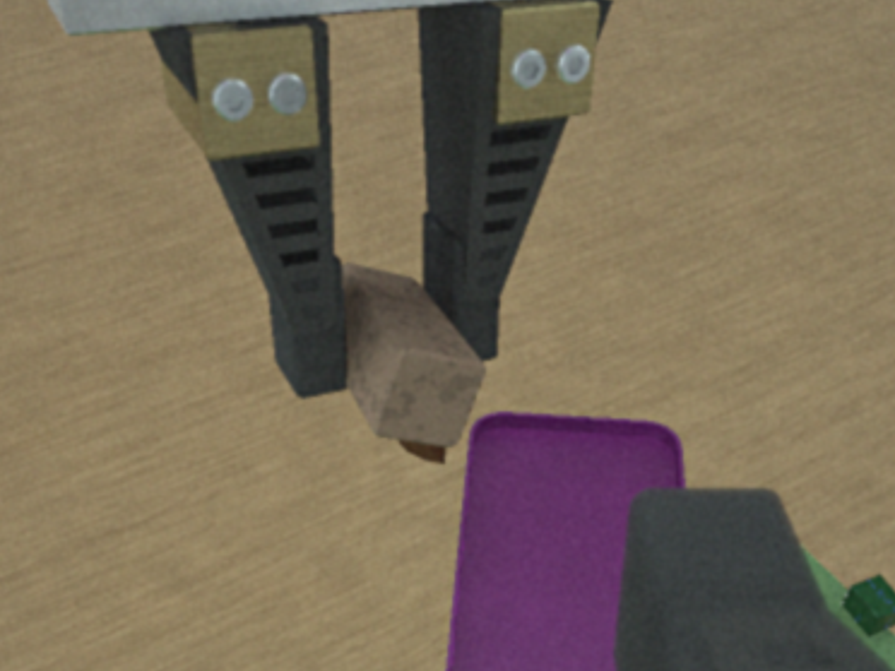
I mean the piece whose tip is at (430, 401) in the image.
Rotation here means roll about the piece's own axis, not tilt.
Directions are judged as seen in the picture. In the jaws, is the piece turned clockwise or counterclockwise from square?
clockwise

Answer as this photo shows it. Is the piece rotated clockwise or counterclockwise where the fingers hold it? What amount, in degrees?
clockwise, 21°

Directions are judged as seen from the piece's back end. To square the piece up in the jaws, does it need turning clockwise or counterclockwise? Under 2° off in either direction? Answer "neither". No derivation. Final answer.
clockwise
